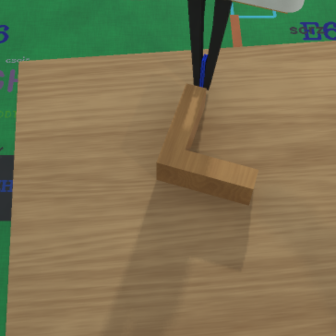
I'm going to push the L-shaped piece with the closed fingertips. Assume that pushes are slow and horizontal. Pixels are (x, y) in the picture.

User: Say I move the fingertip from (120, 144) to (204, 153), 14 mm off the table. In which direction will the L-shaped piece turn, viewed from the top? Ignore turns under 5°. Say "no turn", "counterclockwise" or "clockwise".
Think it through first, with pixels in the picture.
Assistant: In the picture, it goes mostly right.
The center of mass is at (196, 151).
The push's line passes through the center of mass.
Pushing right, through the center of mass, slides it with almost no turn.
Answer: no turn
